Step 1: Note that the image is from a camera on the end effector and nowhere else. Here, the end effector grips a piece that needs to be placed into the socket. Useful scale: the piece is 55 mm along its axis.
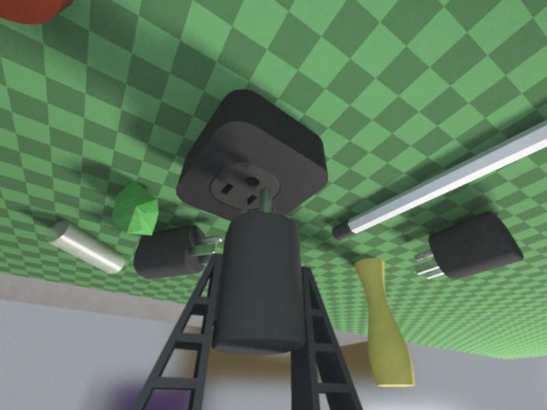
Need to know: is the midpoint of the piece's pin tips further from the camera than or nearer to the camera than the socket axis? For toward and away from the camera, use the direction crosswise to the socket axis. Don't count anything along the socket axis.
nearer
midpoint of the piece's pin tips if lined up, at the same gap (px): [243, 202]
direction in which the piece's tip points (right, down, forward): [0.00, -0.80, 0.60]
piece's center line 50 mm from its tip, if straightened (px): [255, 327]
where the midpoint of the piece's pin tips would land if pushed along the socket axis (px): [262, 185]
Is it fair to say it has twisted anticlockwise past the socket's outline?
Yes
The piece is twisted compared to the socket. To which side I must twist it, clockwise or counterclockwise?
Clockwise
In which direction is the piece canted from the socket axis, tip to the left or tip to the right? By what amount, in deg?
left, 1°
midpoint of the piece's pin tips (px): [261, 199]
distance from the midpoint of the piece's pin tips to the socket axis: 8.5 mm
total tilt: 1°
